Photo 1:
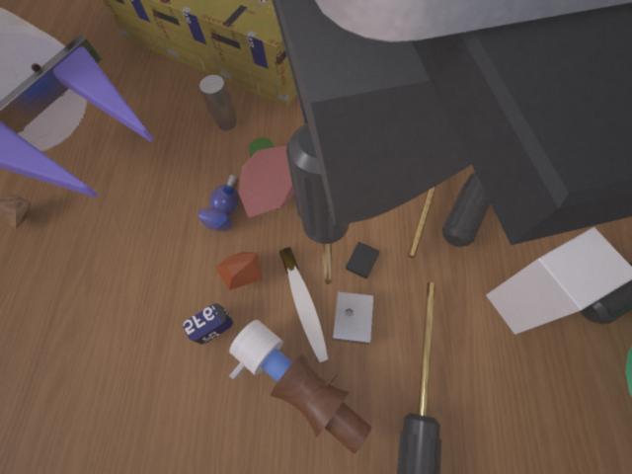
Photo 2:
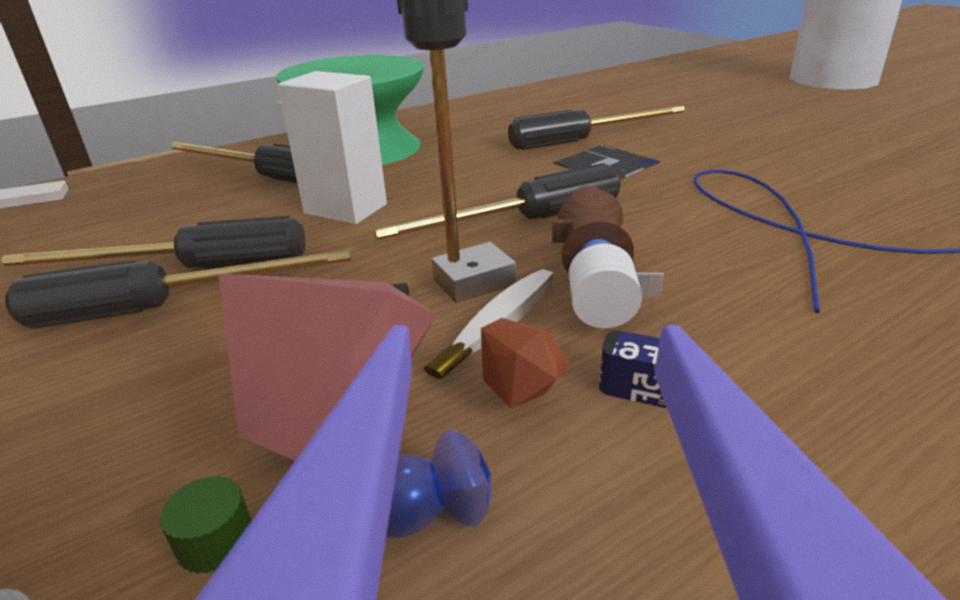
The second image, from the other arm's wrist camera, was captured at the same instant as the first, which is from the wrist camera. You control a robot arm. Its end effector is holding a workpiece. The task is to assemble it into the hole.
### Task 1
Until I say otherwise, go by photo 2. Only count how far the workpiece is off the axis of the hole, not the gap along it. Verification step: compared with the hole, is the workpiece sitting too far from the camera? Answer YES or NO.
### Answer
NO
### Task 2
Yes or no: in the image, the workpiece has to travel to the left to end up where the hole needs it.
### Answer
No
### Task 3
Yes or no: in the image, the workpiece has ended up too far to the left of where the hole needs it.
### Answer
Yes
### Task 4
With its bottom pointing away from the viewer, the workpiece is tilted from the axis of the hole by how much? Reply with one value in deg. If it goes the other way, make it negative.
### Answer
-0.1
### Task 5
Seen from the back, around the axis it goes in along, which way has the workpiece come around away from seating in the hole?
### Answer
Counterclockwise
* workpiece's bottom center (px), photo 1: [328, 281]
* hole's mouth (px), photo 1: [349, 312]
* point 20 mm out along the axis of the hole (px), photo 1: [350, 305]
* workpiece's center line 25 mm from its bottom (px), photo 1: [327, 267]
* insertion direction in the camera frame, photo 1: [0.05, 0.40, 0.91]
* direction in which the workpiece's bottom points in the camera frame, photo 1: [0.04, 0.41, 0.91]
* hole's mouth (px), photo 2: [472, 264]
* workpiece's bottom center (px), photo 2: [453, 260]
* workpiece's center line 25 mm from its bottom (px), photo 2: [449, 200]
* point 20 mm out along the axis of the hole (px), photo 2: [470, 221]
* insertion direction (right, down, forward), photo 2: [0.03, 0.85, 0.53]
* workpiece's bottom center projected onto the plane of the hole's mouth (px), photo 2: [455, 289]
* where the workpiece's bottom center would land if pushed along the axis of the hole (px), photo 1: [328, 287]
